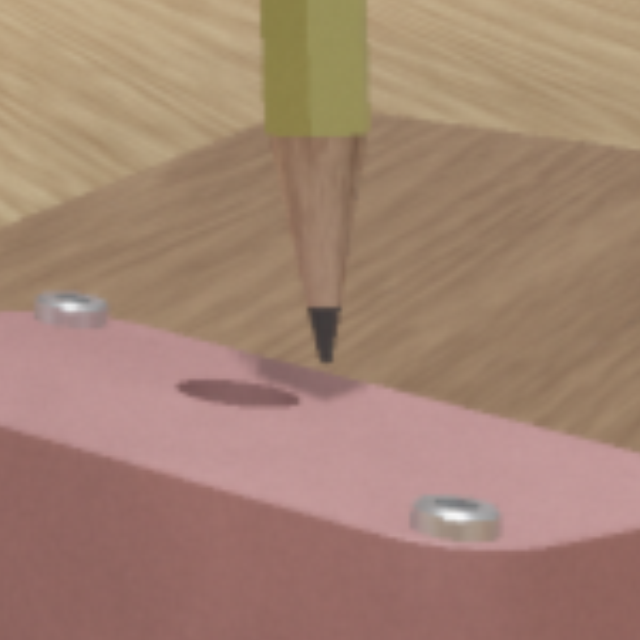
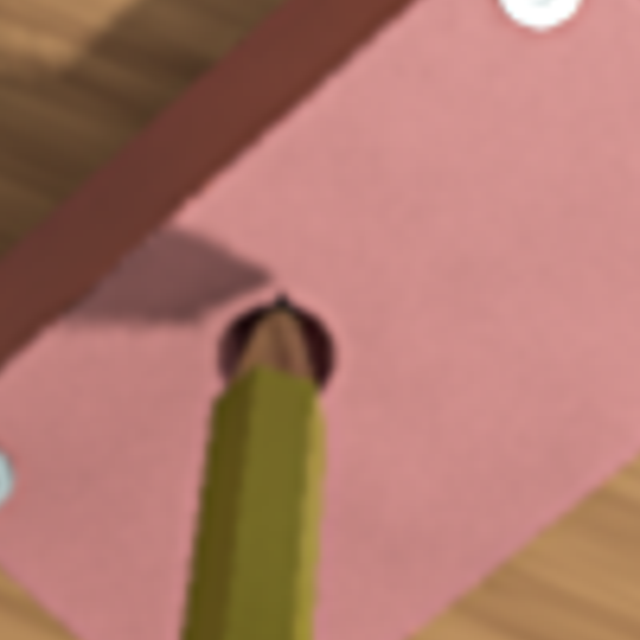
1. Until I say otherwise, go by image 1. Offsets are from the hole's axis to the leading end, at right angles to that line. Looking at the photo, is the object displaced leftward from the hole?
No
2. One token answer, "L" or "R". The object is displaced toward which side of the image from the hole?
R
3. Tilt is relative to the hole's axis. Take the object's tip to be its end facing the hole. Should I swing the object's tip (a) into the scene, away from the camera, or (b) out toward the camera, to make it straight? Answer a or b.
a
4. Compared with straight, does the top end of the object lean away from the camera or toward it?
away
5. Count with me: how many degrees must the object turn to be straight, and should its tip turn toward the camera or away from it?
3 degrees, away from the camera.
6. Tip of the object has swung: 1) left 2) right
2
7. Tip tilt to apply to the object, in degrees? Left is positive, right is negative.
+7°
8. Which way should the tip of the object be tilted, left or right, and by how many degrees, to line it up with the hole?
Left, 7 degrees
